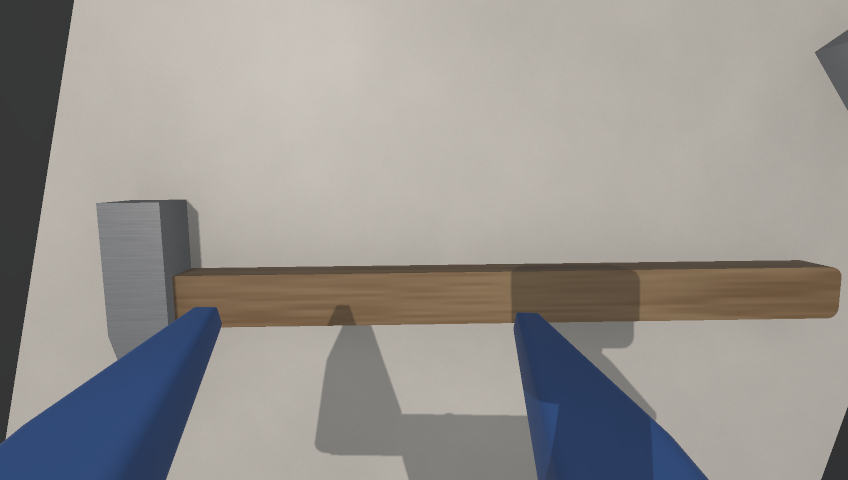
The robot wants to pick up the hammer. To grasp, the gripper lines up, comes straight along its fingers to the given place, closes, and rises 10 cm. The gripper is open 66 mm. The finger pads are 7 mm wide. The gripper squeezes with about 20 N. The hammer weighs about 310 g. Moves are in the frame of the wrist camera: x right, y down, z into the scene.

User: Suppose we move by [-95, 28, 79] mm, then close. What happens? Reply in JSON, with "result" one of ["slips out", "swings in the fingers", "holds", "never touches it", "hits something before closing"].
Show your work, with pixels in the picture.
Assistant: Open fingertips: [51, 358] and [227, 361]
Their height above the table: 17 mm
Way in: clear.
The fingers overlap it by 8 mm from their tips.
Width at the pads: 16 mm
Once gripped, the pads press on it about 15° from head-on.
Weight: about 310 g
Center of mass: [209, 291]
The pads can hold that.
Answer: {"result": "holds"}
